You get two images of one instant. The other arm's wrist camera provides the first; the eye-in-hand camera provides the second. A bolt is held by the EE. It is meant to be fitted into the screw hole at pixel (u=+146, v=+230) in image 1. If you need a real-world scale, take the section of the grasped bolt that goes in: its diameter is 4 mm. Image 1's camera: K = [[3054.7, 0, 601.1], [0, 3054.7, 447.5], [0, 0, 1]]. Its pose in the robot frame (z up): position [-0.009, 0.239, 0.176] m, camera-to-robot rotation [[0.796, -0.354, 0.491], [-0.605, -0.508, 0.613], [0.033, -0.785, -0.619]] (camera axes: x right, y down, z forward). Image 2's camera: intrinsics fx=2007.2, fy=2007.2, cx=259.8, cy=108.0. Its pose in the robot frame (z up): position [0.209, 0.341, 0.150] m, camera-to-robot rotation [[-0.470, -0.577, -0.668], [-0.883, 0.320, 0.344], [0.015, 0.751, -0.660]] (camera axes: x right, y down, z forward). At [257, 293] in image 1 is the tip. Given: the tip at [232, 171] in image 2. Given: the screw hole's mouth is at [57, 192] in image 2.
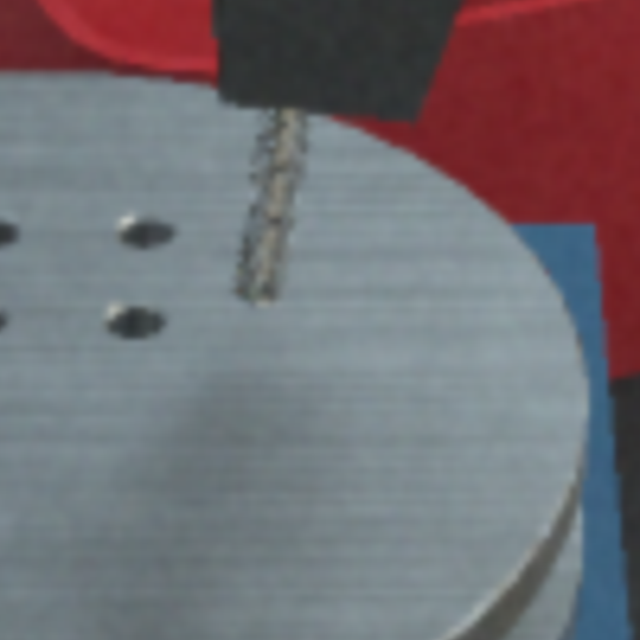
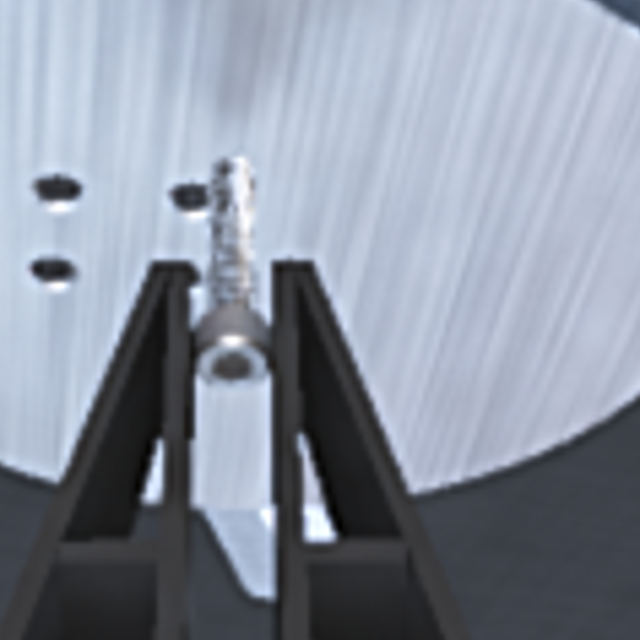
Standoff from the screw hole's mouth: 4.3 mm
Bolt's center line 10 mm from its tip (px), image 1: [275, 185]
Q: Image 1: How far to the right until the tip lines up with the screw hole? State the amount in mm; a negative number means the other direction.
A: -8.5
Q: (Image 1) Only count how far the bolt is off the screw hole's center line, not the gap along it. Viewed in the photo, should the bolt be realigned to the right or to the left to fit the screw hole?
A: Left
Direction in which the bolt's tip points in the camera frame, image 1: [-0.20, 0.79, 0.58]
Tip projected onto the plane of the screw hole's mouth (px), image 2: [231, 133]
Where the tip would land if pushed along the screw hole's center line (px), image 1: [259, 339]
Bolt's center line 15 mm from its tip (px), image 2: [232, 291]
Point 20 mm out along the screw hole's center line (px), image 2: [45, 375]
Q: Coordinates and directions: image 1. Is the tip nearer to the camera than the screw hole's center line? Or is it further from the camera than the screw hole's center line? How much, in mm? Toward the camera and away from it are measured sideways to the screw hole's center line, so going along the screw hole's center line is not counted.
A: 15.9 mm nearer
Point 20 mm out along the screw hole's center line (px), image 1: [130, 16]
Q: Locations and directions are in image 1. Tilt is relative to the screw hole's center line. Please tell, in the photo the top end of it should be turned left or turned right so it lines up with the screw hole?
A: left
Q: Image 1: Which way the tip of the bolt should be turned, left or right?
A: It should be turned to the right.
